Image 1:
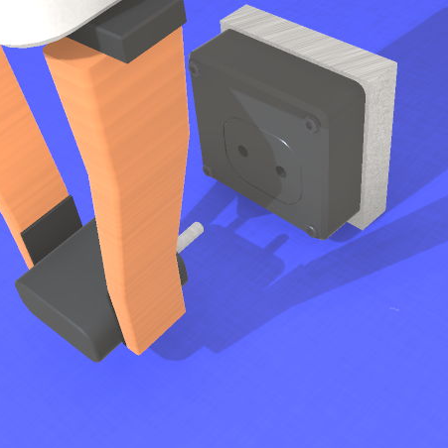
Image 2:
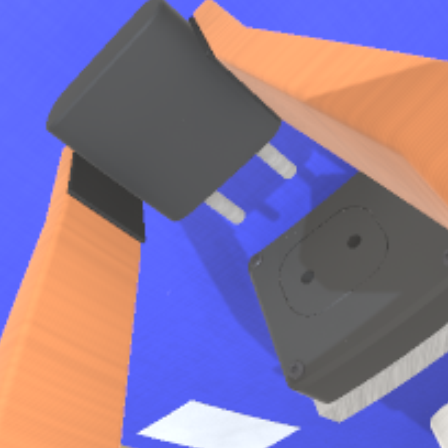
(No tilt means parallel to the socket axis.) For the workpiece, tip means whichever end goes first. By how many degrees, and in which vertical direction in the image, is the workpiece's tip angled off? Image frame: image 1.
4° up
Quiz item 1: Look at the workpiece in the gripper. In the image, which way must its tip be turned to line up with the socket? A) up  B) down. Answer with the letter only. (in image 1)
B
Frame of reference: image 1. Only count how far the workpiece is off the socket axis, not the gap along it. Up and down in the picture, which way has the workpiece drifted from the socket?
Up
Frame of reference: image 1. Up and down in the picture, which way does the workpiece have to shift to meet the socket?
Down
